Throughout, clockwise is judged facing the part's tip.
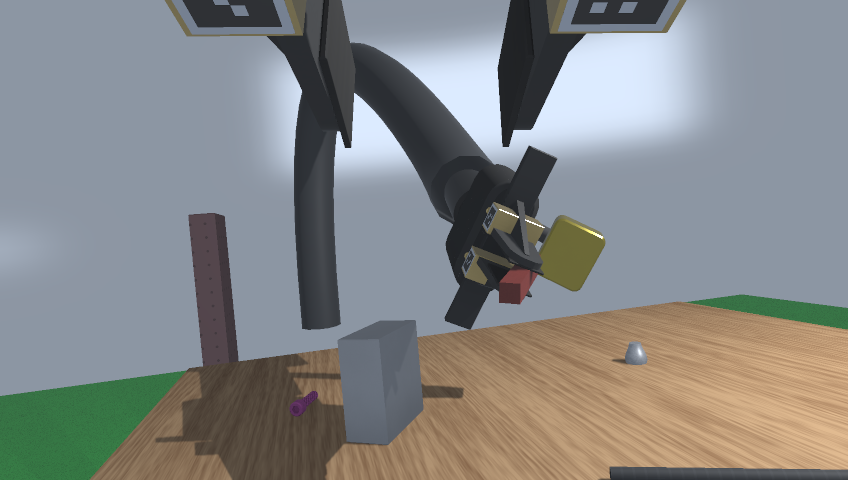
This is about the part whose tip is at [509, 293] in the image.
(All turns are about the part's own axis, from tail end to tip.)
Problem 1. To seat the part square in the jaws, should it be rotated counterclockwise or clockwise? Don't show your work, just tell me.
Clockwise
